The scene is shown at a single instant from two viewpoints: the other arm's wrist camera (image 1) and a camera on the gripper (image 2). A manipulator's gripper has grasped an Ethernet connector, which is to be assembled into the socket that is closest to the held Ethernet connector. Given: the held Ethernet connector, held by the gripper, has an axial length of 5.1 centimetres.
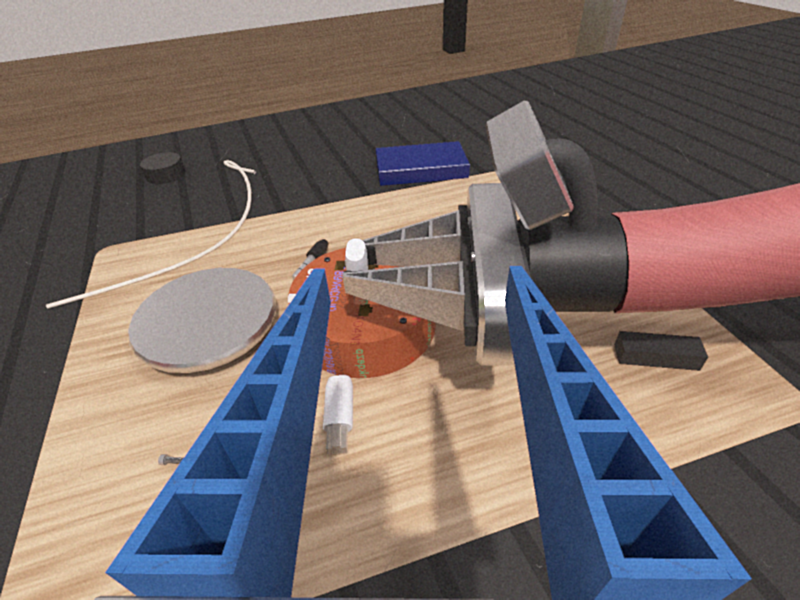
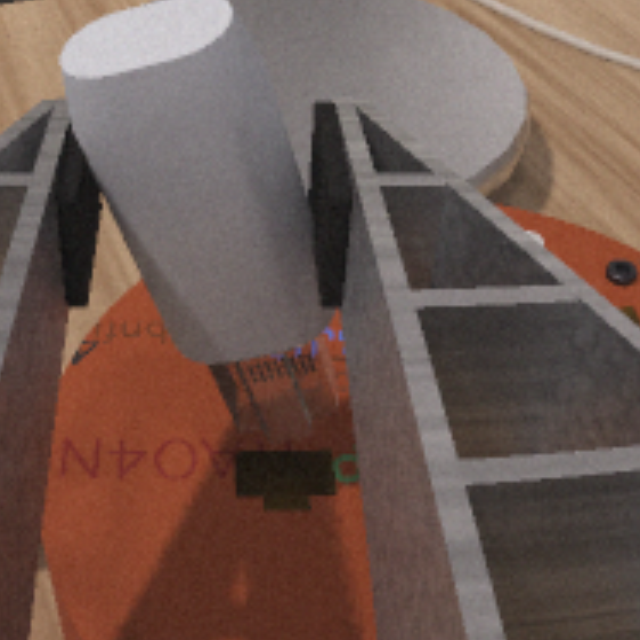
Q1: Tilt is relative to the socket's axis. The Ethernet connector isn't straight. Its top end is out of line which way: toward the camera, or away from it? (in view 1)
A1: toward

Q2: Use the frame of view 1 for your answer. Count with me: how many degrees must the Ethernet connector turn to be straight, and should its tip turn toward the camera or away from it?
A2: 17 degrees, toward the camera.

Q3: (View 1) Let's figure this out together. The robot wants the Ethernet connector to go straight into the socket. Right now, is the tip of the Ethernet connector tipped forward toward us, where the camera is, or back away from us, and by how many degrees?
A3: Back away from us, 17 degrees.

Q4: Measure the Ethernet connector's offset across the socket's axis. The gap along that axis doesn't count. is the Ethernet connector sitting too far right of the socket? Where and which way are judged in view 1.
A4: no

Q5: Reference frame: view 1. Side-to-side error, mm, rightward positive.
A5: -1.3 mm

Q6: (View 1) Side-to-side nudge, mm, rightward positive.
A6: 1.3 mm
